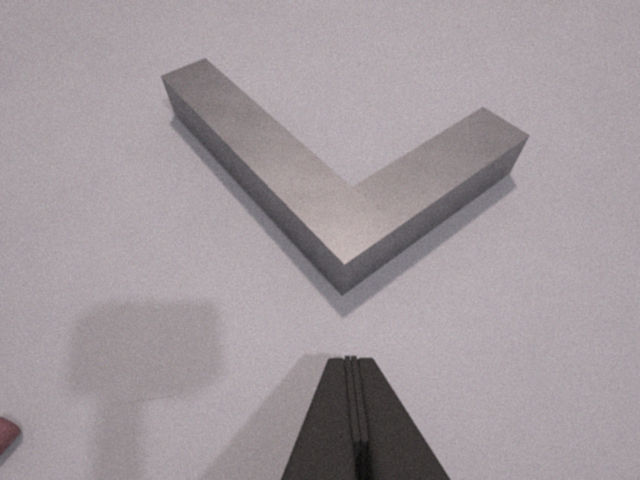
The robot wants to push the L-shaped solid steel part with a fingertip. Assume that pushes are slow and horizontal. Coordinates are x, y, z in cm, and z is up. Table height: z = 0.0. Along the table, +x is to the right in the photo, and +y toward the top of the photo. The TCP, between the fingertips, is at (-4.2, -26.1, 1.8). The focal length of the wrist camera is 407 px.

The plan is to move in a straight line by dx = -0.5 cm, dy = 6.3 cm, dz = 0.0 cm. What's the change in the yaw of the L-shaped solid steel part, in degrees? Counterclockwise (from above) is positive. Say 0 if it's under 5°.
0

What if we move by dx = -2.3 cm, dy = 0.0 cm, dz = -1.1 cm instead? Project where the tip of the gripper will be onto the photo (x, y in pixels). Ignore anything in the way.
(281, 384)
